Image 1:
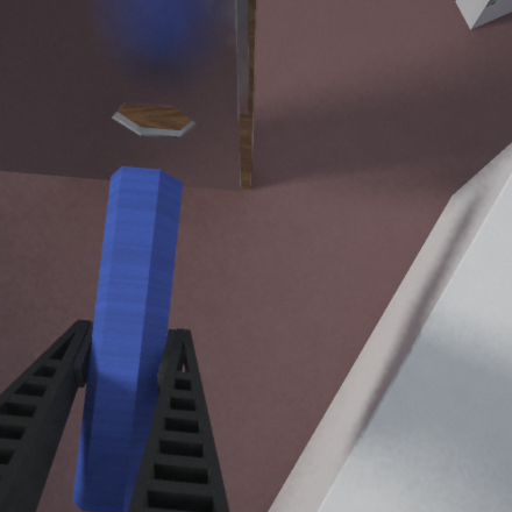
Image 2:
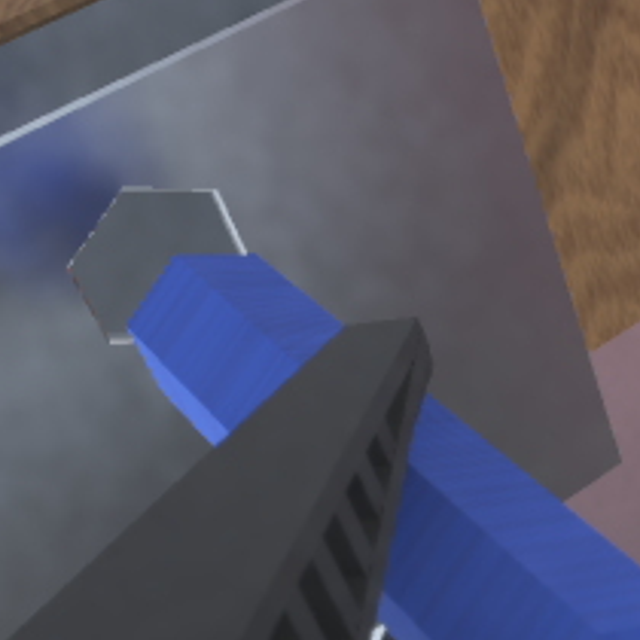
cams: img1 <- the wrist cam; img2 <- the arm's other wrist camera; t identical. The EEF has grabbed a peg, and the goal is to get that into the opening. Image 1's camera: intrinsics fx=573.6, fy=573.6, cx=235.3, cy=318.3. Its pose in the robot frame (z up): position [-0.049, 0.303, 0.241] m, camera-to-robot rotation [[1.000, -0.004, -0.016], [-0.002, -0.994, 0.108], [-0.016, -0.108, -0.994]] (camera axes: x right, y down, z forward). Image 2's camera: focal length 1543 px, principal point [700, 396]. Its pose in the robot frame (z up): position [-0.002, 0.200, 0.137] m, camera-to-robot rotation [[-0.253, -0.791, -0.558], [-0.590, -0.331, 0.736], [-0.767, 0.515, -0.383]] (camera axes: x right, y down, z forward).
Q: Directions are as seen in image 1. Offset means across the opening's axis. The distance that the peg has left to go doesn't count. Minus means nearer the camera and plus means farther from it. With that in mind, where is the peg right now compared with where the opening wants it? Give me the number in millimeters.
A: -1.0 mm

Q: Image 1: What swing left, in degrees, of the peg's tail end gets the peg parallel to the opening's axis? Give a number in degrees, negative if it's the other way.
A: 0
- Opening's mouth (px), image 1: [154, 121]
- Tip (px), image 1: [146, 179]
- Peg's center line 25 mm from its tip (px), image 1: [135, 283]
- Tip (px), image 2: [207, 321]
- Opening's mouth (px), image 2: [162, 266]
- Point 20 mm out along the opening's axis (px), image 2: [236, 335]
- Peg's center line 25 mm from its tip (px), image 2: [314, 421]
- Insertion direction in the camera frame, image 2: [-0.61, -0.41, 0.68]
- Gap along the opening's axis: 14.9 mm
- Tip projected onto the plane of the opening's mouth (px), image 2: [154, 271]
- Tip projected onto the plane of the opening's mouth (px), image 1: [153, 119]

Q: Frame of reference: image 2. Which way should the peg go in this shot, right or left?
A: It should go right.

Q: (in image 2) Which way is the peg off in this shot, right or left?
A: It's off to the left.
